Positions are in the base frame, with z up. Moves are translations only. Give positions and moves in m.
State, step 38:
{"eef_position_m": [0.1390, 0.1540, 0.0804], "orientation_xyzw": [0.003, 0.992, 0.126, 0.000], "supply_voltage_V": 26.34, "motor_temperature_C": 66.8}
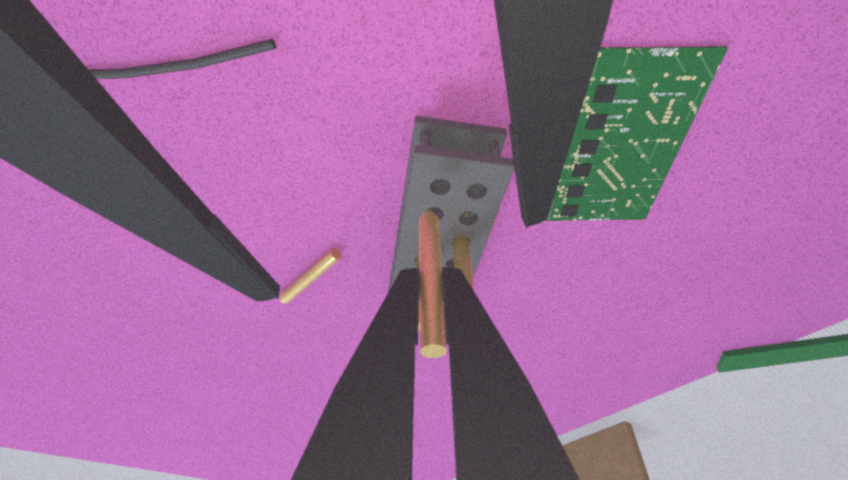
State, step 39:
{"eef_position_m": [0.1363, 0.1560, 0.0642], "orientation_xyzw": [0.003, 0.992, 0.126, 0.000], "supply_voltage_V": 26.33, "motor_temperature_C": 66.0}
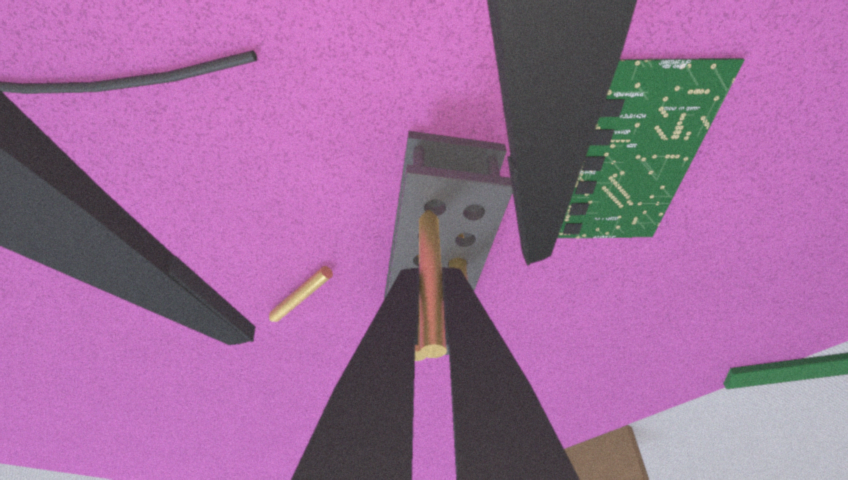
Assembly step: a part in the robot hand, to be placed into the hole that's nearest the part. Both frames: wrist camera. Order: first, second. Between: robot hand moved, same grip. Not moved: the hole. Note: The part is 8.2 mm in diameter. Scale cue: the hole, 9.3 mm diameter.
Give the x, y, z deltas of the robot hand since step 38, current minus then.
[-0.0027, 0.0020, -0.0162]
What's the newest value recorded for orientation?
[0.003, 0.992, 0.126, 0.000]
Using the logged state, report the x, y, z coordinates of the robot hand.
[0.1363, 0.1560, 0.0642]
